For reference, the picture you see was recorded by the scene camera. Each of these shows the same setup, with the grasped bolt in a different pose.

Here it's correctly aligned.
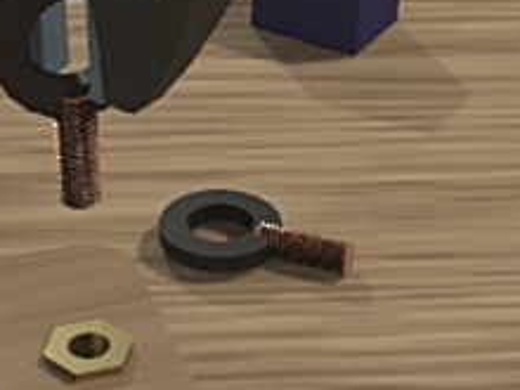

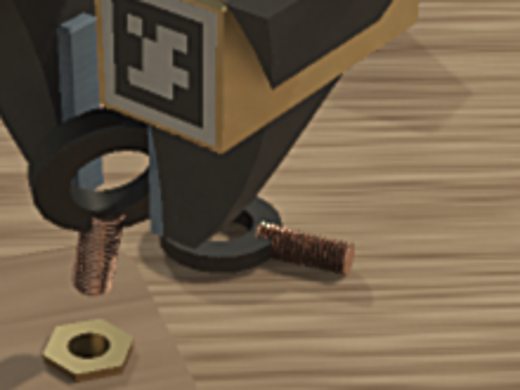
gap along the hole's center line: 10.8 mm

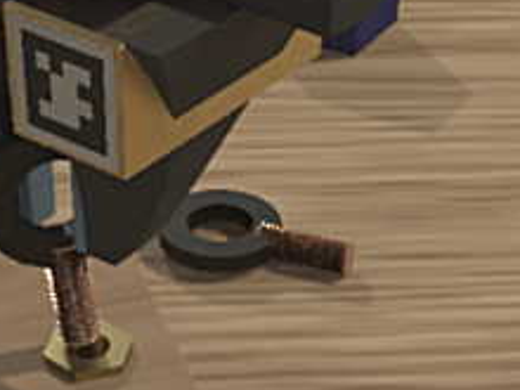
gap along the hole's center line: 1.3 mm

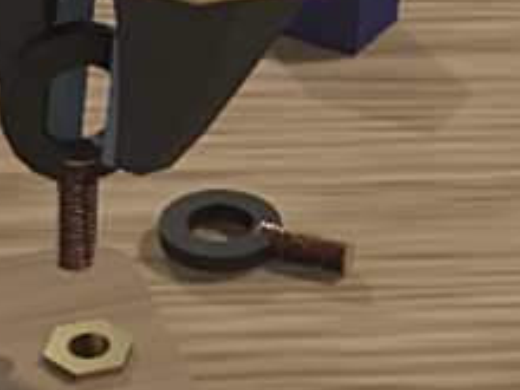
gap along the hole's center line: 13.7 mm

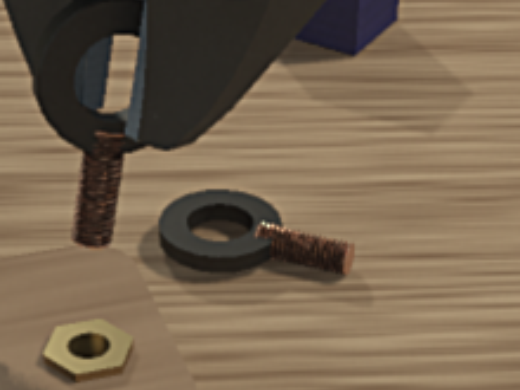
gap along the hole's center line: 17.7 mm

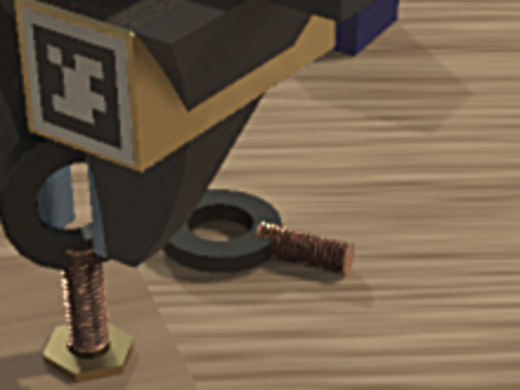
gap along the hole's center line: 0.8 mm

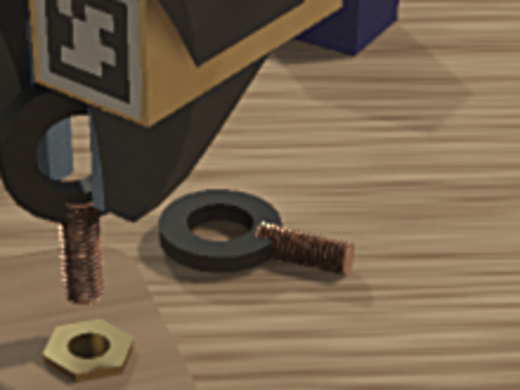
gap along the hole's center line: 6.5 mm

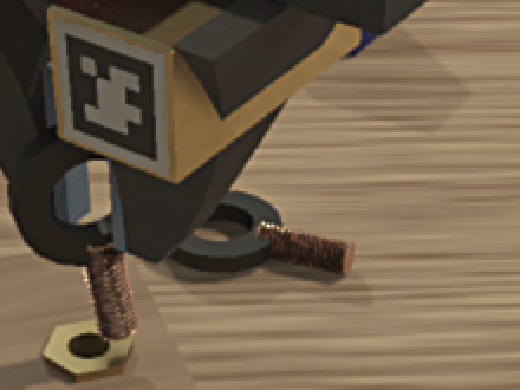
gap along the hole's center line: 2.9 mm
